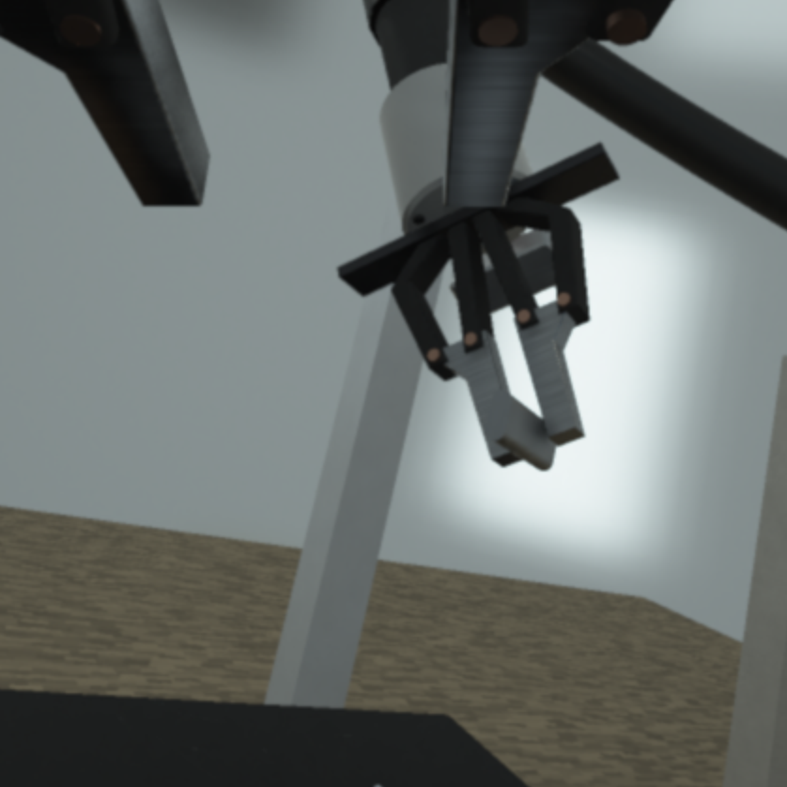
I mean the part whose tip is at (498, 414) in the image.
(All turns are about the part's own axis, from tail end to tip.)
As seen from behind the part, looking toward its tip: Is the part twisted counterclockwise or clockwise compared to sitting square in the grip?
counterclockwise
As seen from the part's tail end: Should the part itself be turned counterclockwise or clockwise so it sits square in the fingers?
clockwise
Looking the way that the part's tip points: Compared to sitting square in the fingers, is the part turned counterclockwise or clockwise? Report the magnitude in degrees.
counterclockwise, 29°
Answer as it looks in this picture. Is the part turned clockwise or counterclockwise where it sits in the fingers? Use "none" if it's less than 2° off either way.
clockwise
